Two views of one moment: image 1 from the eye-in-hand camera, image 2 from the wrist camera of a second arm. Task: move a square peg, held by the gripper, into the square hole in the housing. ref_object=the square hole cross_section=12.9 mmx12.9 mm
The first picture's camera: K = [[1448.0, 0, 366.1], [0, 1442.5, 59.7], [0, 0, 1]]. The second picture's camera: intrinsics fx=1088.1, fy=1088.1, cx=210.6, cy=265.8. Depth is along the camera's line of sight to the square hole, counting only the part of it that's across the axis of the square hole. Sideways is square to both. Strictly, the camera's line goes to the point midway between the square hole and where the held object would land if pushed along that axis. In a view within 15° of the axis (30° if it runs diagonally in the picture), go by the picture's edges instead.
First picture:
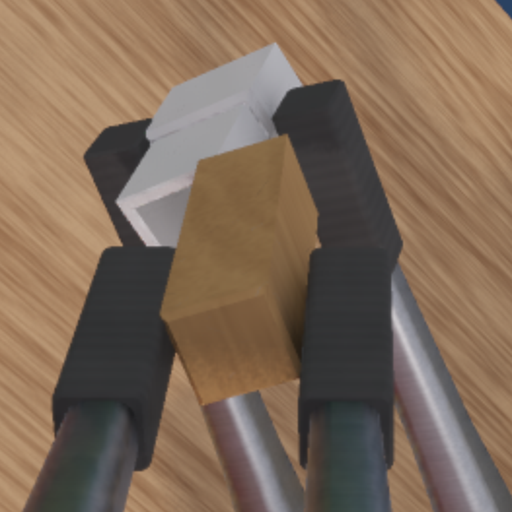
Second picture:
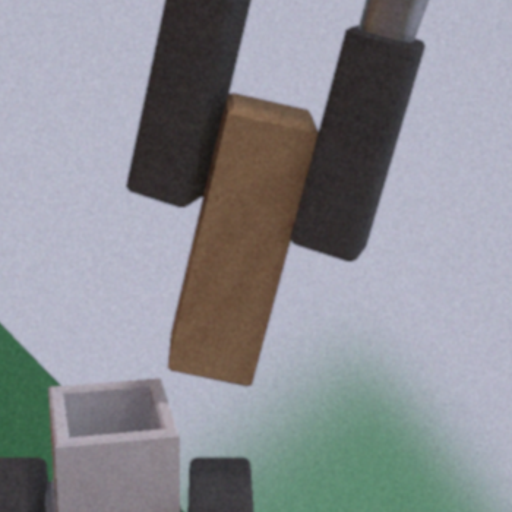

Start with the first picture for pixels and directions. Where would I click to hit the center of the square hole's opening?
(194, 231)
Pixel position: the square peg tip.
(258, 184)
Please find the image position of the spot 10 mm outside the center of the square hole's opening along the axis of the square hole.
(172, 273)
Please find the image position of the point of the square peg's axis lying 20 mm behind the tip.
(247, 260)
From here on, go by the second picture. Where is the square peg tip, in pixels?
(208, 362)
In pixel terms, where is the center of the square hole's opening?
(111, 409)
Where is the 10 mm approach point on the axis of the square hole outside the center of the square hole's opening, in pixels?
(109, 346)
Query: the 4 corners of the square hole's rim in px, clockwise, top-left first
(63, 391), (150, 384), (162, 427), (69, 436)
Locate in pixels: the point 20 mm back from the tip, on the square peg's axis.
(240, 237)
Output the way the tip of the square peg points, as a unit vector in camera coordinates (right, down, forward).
[-0.22, 0.92, 0.33]
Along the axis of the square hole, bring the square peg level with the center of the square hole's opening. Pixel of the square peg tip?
(208, 384)
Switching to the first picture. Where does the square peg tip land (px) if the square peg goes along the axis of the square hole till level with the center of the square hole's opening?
(266, 169)
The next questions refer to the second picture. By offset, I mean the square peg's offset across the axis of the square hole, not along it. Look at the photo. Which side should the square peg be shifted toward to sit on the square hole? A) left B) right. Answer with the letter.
A
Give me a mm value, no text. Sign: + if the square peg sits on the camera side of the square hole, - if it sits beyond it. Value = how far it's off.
-6.8
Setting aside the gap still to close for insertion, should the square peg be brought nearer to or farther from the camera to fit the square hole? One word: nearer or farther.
nearer
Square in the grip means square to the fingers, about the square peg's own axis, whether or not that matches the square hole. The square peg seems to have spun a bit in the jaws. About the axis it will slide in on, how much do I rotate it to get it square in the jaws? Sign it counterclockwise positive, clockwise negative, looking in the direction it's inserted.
-18°
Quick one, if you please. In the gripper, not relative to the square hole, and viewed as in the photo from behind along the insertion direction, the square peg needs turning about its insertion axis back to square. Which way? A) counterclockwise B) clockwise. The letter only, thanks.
B
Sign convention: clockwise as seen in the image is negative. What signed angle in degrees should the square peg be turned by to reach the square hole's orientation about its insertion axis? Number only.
11
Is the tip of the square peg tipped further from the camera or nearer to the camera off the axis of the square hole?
nearer
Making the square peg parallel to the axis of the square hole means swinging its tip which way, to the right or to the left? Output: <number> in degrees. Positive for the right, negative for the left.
13
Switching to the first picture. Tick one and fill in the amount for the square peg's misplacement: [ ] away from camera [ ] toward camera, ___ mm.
Toward camera, 15.0 mm
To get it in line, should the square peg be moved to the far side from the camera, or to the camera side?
To the far side from the camera, 15.0 mm.
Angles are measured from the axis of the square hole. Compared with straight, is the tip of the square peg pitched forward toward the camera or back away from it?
The tip is pitched back away from the camera.
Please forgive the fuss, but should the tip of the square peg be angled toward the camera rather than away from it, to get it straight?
Yes
